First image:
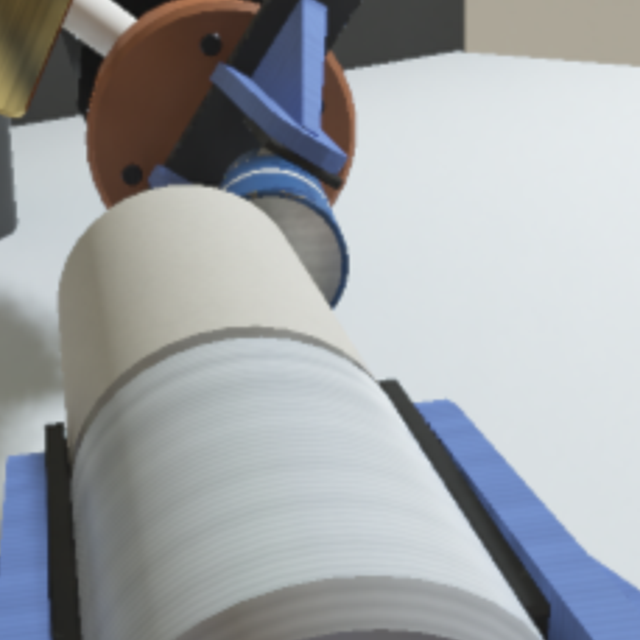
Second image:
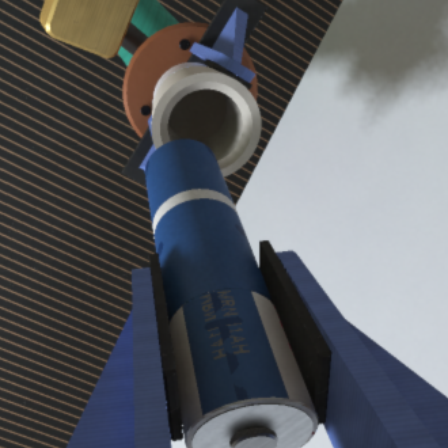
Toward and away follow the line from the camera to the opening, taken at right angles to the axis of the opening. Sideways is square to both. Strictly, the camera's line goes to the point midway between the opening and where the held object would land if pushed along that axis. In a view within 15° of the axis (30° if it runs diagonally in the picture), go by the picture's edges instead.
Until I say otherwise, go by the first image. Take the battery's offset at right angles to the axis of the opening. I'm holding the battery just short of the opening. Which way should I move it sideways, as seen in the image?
Left.
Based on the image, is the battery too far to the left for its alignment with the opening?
No
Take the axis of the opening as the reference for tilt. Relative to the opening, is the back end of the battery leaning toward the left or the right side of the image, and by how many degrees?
Toward the right side, 7 degrees
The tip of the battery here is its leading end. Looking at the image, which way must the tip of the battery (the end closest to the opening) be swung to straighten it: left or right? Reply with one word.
right
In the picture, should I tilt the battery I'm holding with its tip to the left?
No
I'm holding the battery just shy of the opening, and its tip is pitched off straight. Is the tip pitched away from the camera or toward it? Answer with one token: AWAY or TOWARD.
TOWARD
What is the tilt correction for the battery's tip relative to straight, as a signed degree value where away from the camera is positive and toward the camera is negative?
+18°
